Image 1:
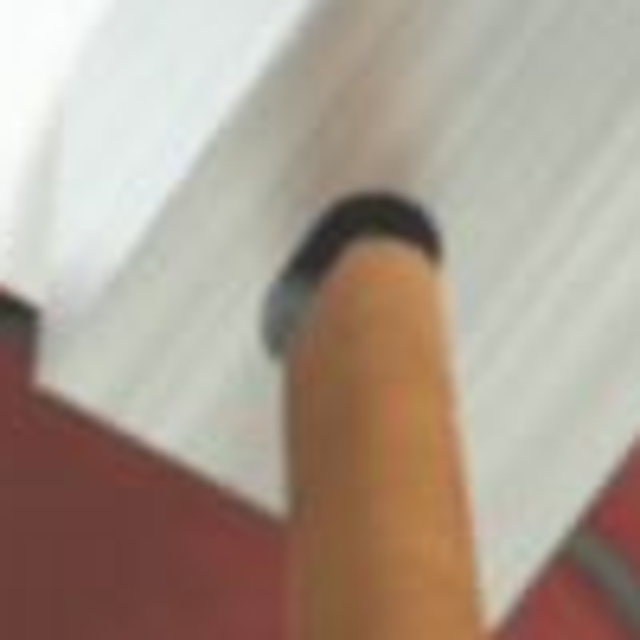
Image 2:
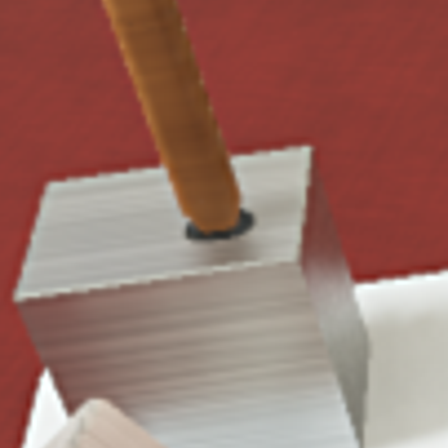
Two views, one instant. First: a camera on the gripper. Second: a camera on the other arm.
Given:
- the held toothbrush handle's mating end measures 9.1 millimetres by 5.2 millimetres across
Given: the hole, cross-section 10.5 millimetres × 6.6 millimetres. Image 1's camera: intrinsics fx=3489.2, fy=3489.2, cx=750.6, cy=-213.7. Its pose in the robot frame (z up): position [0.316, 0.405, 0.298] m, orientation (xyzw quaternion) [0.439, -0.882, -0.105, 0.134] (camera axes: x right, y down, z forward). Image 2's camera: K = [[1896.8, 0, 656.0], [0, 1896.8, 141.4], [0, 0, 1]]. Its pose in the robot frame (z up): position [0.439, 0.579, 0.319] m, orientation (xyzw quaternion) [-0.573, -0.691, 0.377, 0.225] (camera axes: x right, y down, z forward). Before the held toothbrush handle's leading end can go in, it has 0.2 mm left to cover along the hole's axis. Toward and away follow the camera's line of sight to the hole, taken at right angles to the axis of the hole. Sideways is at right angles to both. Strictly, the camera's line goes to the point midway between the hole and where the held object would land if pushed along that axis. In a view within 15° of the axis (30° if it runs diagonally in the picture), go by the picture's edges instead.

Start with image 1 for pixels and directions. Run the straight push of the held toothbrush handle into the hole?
Yes. It's lined up and straight, so push it straight in.
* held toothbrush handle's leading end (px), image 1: [357, 287]
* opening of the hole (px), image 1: [350, 286]
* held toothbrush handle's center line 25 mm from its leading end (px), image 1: [379, 556]
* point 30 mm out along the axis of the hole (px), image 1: [377, 620]
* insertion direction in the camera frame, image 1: [-0.14, -0.30, 0.94]
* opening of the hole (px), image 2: [219, 225]
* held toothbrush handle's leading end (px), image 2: [218, 224]
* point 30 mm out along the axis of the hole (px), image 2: [162, 60]
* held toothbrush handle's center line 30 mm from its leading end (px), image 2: [160, 58]
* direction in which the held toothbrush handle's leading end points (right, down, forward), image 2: [0.12, 0.78, 0.61]
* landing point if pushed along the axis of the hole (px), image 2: [219, 224]
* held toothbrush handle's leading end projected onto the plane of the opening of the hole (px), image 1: [356, 286]
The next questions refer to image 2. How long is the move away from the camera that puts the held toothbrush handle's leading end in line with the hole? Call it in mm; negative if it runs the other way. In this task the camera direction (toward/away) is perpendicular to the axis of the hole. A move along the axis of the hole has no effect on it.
-0.3
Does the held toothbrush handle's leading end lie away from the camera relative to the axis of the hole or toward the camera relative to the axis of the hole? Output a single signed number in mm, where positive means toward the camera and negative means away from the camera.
-0.3
